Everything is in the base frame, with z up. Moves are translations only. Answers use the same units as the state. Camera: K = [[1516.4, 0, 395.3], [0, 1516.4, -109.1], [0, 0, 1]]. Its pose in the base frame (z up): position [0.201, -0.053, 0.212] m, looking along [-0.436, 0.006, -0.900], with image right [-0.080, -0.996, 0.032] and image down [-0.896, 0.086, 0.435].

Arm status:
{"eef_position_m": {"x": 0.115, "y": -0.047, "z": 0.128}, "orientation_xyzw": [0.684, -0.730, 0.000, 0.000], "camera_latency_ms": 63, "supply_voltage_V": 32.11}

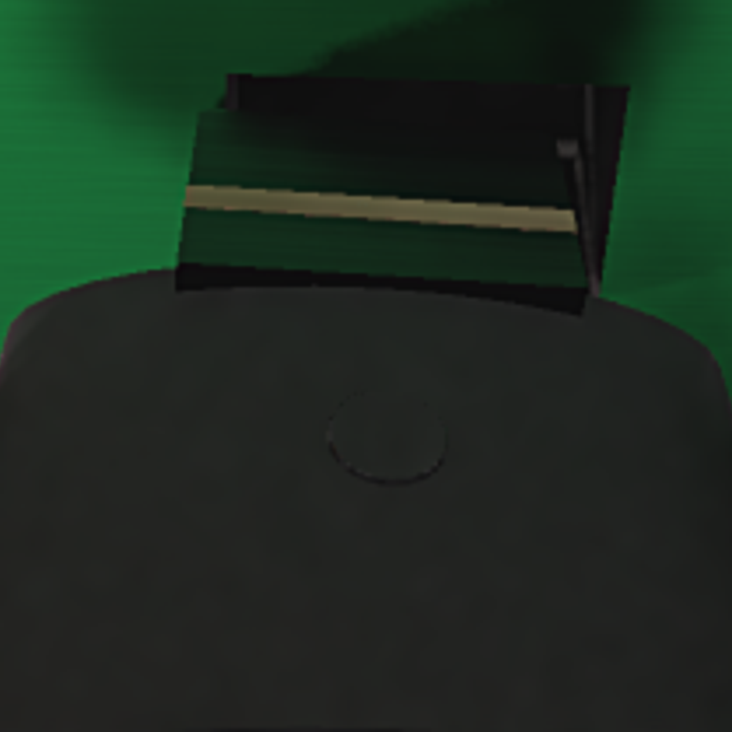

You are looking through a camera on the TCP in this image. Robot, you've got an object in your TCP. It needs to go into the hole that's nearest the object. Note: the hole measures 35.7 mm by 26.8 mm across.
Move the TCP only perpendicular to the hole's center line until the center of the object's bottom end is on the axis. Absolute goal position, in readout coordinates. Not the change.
{"x": 0.116, "y": -0.052, "z": 0.128}

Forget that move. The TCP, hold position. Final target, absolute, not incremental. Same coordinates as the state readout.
{"x": 0.115, "y": -0.047, "z": 0.128}
